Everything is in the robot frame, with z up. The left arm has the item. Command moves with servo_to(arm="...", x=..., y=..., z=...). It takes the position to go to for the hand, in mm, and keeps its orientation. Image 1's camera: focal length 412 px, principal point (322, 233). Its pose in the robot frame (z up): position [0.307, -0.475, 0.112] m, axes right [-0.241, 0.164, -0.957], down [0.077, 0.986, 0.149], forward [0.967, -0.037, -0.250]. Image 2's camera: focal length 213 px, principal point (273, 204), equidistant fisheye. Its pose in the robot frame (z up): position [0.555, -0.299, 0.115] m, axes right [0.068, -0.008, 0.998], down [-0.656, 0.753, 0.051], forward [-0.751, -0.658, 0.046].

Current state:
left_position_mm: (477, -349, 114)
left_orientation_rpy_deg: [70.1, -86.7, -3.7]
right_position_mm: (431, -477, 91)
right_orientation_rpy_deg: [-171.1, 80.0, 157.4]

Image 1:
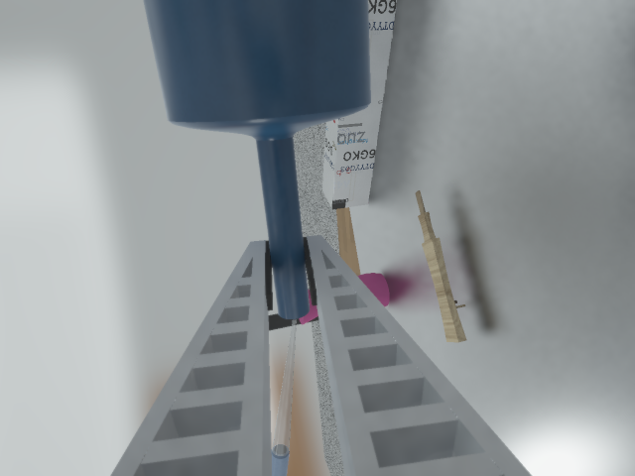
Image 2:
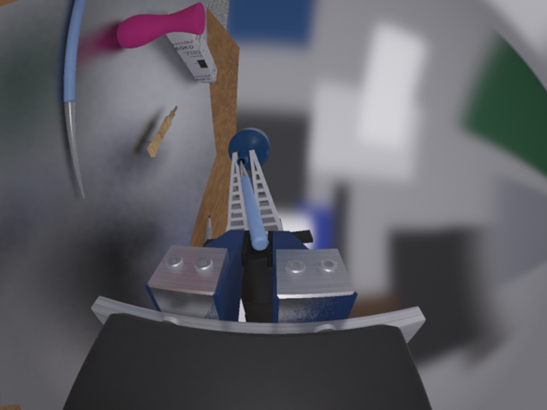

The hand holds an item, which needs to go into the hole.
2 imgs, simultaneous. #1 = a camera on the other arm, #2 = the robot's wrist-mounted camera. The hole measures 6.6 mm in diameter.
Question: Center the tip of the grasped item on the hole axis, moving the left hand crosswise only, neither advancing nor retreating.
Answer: servo_to(arm="left", x=476, y=-348, z=114)
